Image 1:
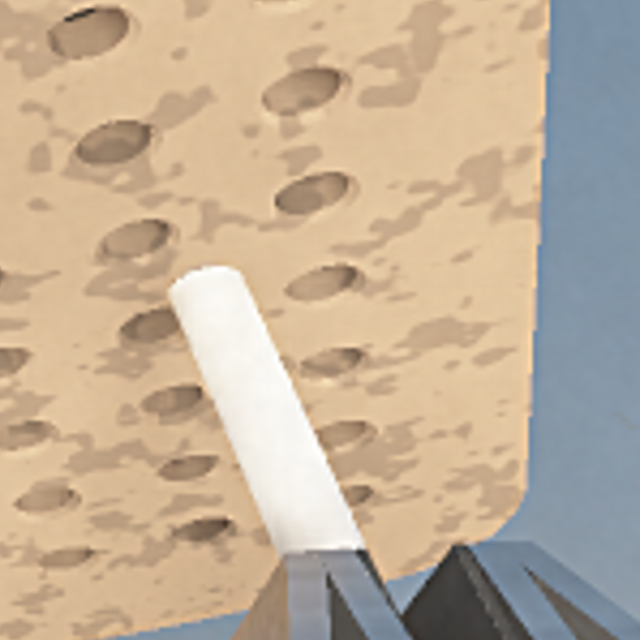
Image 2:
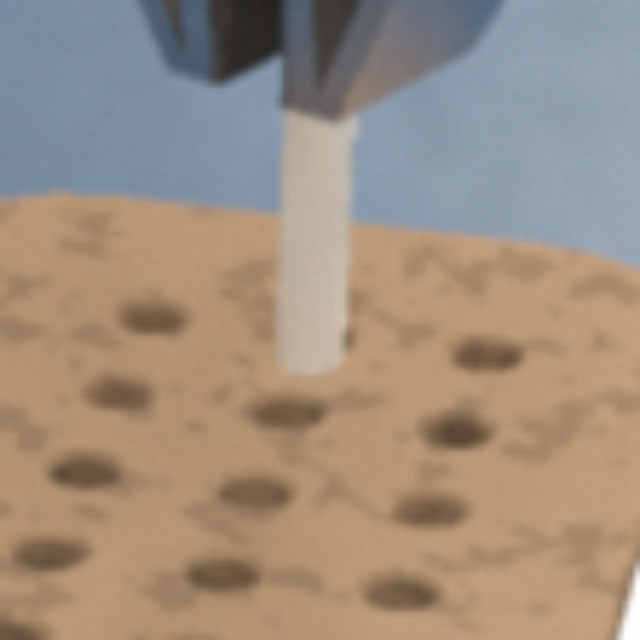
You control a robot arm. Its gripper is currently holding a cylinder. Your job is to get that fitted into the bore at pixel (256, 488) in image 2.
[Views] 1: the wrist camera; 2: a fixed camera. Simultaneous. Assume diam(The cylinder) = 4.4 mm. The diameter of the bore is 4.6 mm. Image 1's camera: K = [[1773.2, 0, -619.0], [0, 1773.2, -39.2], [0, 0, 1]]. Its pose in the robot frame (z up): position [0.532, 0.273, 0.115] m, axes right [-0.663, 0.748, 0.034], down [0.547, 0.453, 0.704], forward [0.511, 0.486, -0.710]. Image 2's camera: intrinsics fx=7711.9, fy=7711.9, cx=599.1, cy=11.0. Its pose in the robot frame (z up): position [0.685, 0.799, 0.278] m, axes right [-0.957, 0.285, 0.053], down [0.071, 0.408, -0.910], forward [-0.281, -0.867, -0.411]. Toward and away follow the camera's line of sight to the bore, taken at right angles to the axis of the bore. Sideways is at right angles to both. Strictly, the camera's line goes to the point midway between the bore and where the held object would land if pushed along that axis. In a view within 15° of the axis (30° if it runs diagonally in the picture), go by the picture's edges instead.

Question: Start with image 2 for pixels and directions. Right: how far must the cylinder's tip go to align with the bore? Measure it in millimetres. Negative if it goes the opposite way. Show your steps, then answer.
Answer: Tip at (308, 368), bore at (256, 488)
Gap along the axis ≈ 6.4 mm
Pushed straight in, it lands at (305, 457)
Its miss has a component of 47.6 px right
Scale that way ≈ 15.56 px/mm
Offset = 47.6 / 15.56 = 3.1 mm
=> -3.1

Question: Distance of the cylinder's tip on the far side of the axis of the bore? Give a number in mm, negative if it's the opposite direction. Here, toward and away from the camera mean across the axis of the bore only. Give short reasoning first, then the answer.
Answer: Image 2: tip at (308, 368), bore at (256, 488)
Image 1: tip at (200, 276), bore at (137, 244)
Let g be the gap along the axis, d the offset away from image 2's camera, and s the offset to the right in image 2
s ≈ 3.1 mm
In image 2 it looks 7.8 mm out along the axis: 0.88 g + 0.47 d = 7.8
In image 1 it looks 2.9 mm out along the axis: 0.85 g - 0.53 d - 0.04 s = 2.9
Solving: g = 6.4 mm, d = 4.6 mm
=> +4.6

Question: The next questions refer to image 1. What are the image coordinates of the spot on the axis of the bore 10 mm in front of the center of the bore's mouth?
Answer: (191, 374)

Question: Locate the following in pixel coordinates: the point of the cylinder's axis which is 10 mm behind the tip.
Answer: (264, 420)

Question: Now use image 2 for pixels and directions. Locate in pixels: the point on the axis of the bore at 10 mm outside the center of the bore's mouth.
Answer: (261, 349)

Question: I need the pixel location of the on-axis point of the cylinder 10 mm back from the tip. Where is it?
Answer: (314, 230)

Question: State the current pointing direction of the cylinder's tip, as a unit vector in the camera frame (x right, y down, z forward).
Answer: [-0.05, 0.90, 0.43]

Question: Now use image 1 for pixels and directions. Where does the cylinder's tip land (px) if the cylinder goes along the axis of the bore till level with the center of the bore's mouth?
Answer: (164, 194)

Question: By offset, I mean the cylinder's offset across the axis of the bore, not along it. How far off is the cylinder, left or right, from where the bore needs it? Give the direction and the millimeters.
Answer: 2.8 mm right
